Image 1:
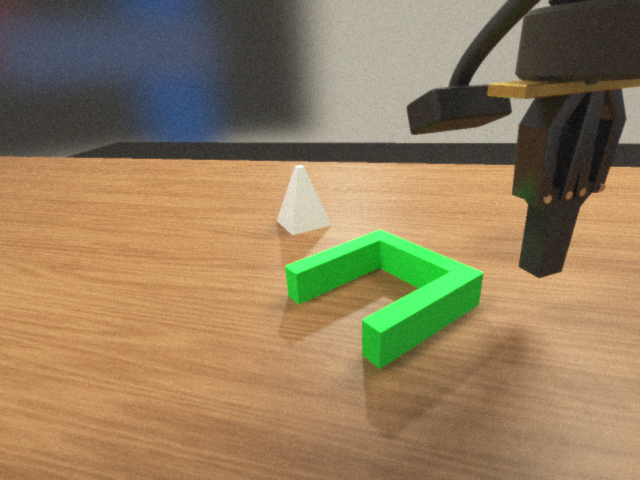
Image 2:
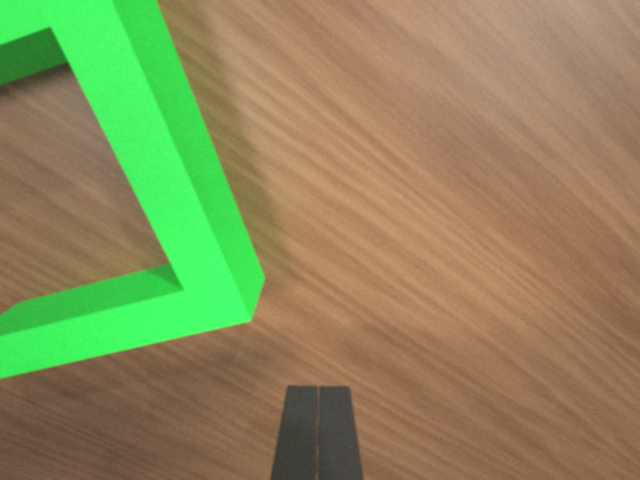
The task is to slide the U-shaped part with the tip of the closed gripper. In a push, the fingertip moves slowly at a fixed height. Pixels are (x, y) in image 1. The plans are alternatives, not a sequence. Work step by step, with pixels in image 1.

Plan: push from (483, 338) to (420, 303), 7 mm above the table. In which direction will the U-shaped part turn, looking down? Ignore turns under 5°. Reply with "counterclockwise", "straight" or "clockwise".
Center of mass: (390, 279)
The line of the push goes through the center of mass.
That leaves almost no lever to turn it.
Answer: straight

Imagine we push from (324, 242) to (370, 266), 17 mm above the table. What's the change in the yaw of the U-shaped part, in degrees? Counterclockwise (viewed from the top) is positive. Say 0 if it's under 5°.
Center of mass: (390, 279)
Looking along the push, its line passes 2 mm right of the center of mass.
That leaves almost no lever to turn it.
Answer: 0

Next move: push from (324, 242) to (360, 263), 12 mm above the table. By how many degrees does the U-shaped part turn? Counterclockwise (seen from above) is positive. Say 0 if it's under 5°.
Center of mass: (390, 279)
Looking along the push, its line passes 1 mm left of the center of mass.
That leaves almost no lever to turn it.
Answer: 0
